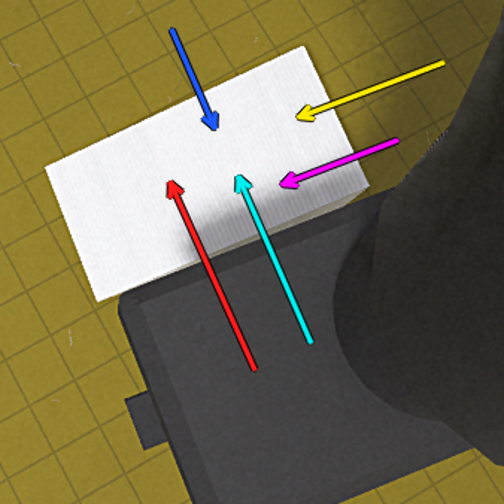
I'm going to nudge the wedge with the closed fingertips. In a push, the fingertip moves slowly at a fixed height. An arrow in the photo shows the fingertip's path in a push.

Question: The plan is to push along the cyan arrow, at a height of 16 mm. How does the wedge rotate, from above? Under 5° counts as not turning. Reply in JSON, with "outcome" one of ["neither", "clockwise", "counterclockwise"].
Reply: {"outcome": "neither"}

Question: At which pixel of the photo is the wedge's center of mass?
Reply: [230, 168]

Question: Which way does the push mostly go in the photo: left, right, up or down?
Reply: up

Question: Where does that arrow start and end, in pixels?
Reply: From [310, 341] to [238, 177]
